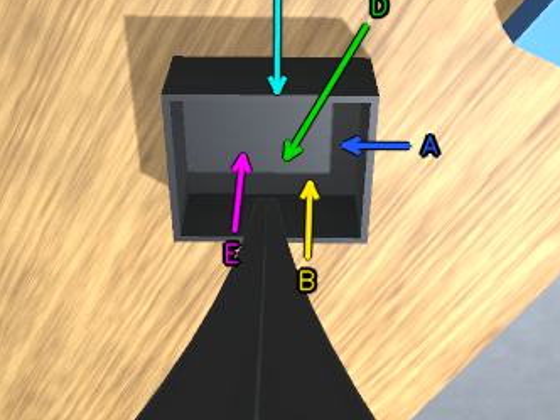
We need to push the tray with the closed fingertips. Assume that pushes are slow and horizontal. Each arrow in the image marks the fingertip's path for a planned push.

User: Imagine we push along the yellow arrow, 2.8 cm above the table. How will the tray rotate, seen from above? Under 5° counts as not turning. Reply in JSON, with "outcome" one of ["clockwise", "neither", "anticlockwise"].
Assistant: {"outcome": "anticlockwise"}
